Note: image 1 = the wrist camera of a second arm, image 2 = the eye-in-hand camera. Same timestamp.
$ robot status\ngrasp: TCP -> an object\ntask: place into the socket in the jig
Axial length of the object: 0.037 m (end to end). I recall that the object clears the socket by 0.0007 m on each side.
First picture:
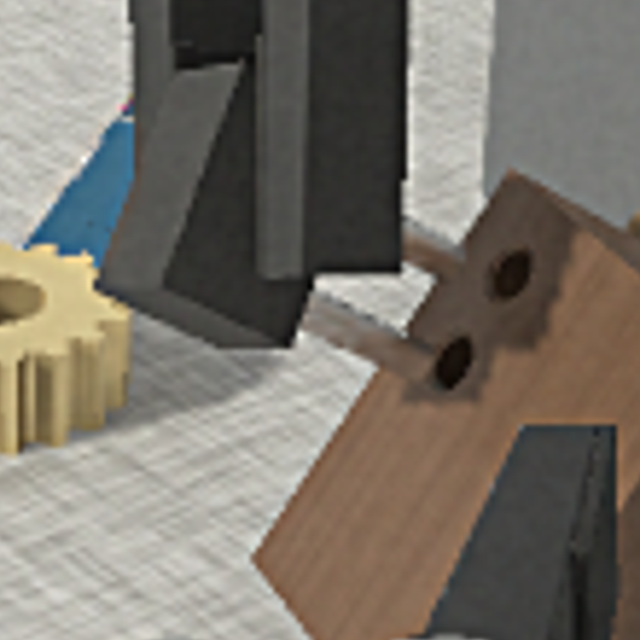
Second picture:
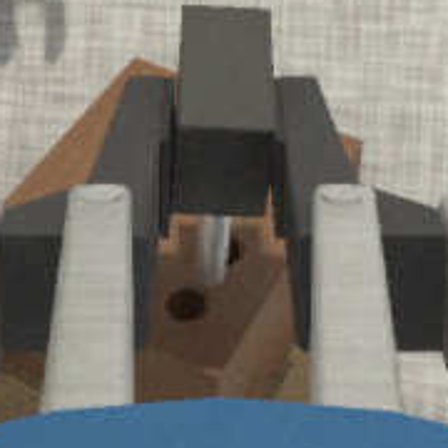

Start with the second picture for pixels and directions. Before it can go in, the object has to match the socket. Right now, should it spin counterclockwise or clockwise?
clockwise
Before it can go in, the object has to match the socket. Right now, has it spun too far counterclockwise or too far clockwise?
counterclockwise
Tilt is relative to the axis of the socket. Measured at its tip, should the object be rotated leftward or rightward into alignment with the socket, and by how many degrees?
Rightward, 3°
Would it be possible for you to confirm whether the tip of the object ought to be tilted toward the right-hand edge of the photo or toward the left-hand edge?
It ought to be tilted toward the right-hand edge.
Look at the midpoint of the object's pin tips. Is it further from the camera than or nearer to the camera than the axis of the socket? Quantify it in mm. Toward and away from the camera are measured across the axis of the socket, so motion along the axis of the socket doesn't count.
Further, 1.6 mm
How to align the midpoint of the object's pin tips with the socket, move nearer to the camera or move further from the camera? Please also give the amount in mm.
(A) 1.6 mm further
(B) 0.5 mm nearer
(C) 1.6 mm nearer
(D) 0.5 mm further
C
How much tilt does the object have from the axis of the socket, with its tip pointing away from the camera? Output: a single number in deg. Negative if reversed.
2
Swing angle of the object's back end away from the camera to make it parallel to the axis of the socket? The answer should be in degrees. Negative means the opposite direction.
2
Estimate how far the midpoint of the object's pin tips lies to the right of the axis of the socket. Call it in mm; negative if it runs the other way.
0.9
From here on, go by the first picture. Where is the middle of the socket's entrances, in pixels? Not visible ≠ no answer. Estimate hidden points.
[479, 316]
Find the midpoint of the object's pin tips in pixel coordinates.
[435, 312]
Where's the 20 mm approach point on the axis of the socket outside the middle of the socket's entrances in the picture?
[349, 251]
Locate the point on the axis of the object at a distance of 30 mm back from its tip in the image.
[223, 204]
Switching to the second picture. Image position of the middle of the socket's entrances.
[203, 274]
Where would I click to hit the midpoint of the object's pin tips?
[210, 242]
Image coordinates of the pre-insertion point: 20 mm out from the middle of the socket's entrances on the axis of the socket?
[205, 183]
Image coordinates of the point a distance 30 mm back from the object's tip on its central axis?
[223, 102]
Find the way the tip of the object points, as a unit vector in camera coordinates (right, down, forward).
[-0.07, 0.82, 0.57]
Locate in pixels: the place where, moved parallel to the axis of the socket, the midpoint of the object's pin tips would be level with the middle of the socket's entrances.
[209, 266]
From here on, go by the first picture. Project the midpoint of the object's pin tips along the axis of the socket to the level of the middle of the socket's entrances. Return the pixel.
[470, 330]
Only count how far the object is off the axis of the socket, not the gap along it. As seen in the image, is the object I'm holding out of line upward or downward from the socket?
downward
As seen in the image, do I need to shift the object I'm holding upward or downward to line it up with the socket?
upward
